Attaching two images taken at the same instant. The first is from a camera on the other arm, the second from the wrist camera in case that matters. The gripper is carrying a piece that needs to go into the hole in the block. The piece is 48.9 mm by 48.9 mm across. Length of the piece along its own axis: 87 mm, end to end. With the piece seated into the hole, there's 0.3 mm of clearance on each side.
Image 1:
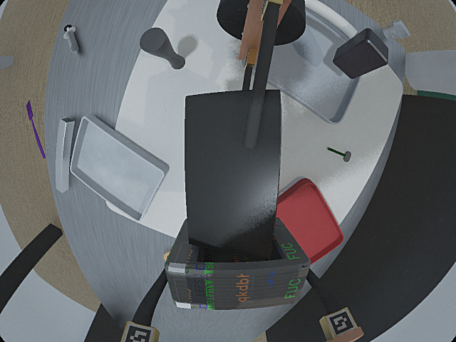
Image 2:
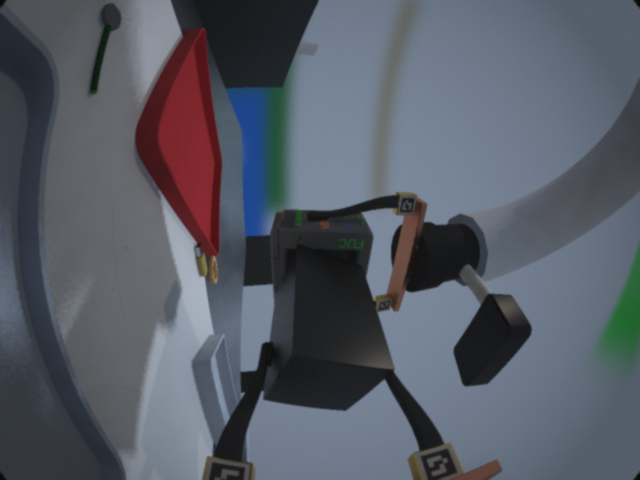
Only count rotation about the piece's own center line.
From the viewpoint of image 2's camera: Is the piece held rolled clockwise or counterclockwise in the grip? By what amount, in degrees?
20 deg clockwise

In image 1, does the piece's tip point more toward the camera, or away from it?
away

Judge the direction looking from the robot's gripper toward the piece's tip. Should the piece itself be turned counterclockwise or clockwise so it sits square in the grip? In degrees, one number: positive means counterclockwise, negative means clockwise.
20
